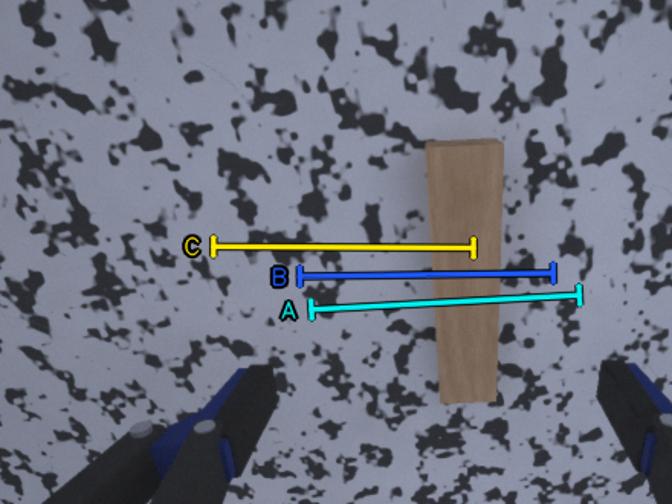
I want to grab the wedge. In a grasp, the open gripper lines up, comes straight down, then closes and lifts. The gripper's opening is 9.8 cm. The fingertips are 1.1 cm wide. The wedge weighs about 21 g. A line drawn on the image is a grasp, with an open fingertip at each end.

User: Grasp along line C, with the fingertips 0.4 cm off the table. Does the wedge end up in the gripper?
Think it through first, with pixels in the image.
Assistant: Open fingertips: [213, 246] and [473, 247]
Way in: a finger hits the wedge at [480, 240].
Answer: No.
